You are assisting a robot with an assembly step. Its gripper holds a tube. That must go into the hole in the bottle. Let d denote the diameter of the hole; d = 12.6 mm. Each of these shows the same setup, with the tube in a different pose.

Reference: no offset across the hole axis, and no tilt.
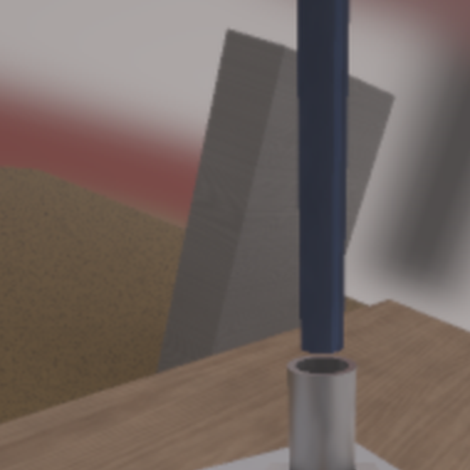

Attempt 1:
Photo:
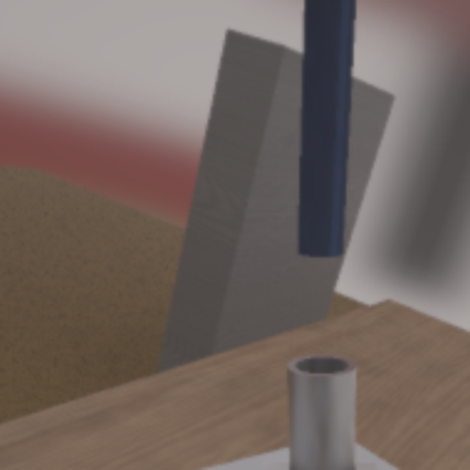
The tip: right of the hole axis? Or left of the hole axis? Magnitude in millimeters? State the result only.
0.4 mm left
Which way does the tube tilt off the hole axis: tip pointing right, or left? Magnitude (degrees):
2° left
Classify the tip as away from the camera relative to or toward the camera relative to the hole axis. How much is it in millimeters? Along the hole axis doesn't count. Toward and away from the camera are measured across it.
1.5 mm away
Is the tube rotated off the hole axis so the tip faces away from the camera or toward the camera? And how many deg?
1° toward
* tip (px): (320, 253)
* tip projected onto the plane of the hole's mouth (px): (320, 363)

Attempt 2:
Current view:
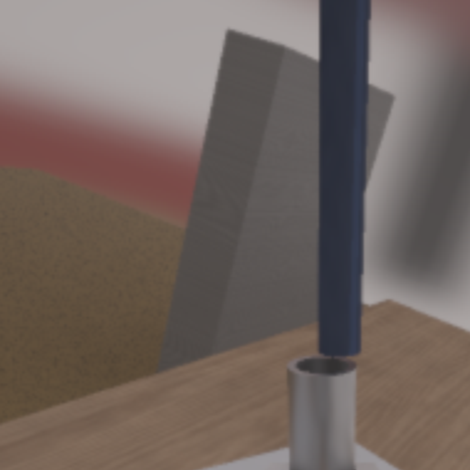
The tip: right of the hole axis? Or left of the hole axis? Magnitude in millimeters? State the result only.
4.0 mm right
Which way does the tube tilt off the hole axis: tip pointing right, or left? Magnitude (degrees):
0°
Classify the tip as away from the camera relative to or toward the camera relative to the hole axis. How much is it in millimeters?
3.2 mm away
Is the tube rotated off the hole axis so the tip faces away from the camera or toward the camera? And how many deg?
2° toward
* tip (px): (339, 351)
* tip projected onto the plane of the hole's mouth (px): (339, 361)

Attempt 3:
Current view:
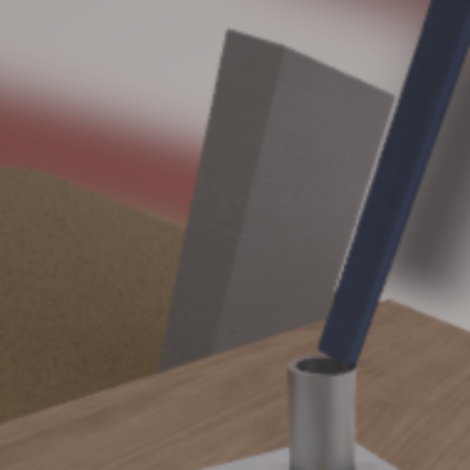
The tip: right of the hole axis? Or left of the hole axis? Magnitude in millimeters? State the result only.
3.7 mm right
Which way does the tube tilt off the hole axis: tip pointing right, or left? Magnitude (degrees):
18° left
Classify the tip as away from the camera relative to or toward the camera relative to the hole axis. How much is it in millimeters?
2.1 mm away
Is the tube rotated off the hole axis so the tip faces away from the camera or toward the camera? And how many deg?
2° toward
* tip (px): (337, 354)
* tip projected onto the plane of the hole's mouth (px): (337, 362)

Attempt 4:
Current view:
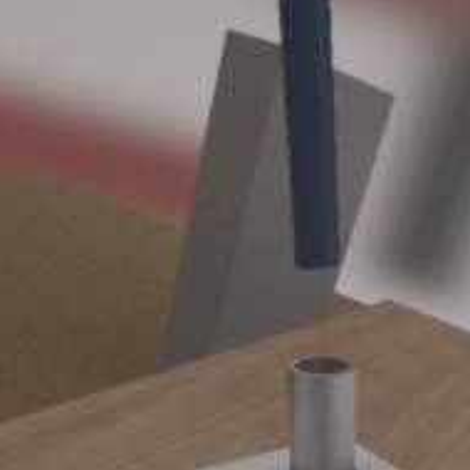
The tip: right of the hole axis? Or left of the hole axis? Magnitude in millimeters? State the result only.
1.0 mm left
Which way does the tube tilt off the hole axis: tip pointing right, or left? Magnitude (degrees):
3° right
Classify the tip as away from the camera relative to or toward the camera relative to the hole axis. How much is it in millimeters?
2.8 mm away
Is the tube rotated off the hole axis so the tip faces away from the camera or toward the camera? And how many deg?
1° toward
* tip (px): (317, 264)
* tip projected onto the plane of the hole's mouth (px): (317, 361)
